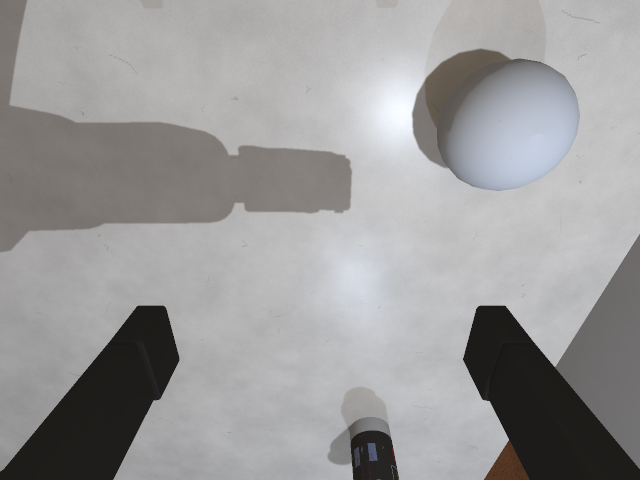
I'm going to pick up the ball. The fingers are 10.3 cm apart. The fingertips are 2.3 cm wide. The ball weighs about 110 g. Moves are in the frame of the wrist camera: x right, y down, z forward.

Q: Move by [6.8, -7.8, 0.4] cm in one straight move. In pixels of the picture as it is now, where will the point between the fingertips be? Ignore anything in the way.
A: [508, 114]

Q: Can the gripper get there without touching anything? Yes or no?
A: Yes
